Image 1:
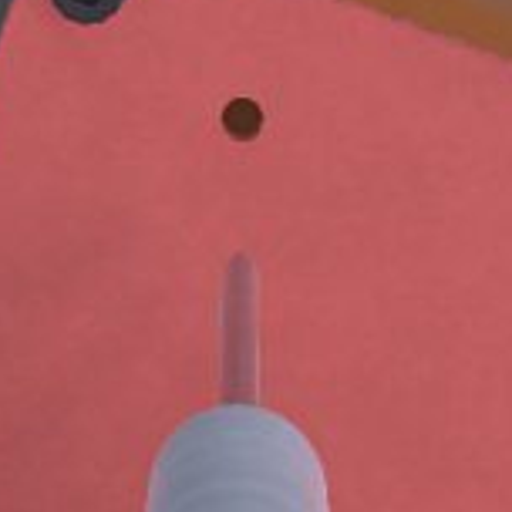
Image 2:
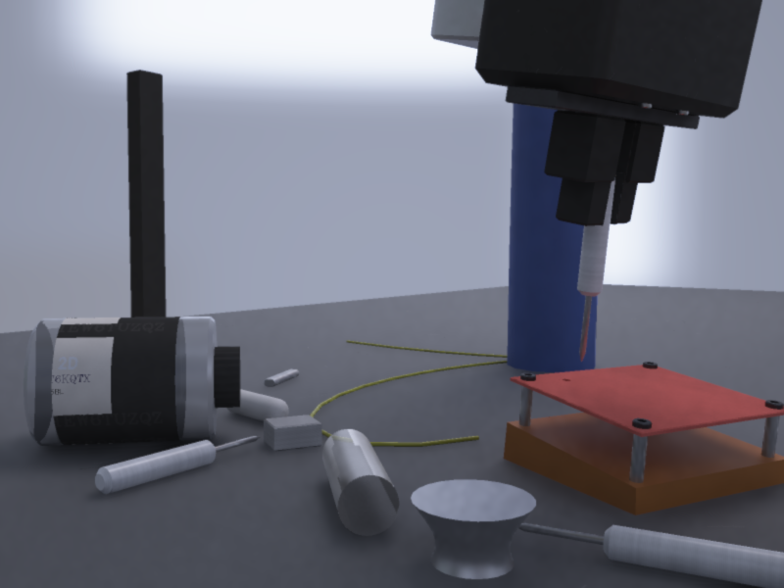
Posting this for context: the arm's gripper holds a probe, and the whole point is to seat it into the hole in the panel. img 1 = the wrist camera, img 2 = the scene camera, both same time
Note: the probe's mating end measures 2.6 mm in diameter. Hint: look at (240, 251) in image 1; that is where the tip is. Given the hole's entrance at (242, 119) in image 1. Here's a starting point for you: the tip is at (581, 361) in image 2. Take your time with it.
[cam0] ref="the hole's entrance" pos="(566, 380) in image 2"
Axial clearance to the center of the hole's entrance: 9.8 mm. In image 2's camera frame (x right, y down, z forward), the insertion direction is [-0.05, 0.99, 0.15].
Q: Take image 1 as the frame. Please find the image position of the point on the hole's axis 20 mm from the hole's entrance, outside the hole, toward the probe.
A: (249, 211)

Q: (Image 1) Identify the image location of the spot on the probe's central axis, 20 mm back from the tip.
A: (238, 391)

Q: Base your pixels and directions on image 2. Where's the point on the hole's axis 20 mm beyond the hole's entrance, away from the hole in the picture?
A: (570, 335)

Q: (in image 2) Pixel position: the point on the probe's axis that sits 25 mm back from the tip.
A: (587, 304)

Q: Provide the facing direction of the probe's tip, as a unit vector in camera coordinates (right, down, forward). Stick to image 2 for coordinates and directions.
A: [-0.06, 0.98, 0.20]

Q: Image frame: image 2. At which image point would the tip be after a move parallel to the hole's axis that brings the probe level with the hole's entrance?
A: (579, 383)

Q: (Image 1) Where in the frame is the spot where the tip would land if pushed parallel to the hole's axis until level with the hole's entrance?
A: (237, 202)

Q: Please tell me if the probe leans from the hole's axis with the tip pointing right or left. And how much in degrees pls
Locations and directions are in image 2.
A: 1° left

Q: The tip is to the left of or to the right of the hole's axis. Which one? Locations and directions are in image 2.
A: right

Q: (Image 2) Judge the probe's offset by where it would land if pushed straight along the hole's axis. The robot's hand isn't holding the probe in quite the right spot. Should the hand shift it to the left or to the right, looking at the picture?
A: It should shift it to the left.

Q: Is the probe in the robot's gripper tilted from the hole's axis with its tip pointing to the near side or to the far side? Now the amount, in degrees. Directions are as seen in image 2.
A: 3° to the far side

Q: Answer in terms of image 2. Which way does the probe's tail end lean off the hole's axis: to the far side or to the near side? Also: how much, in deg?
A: 3° to the near side

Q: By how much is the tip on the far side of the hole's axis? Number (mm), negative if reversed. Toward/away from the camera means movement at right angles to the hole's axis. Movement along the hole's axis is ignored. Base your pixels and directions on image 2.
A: -3.5
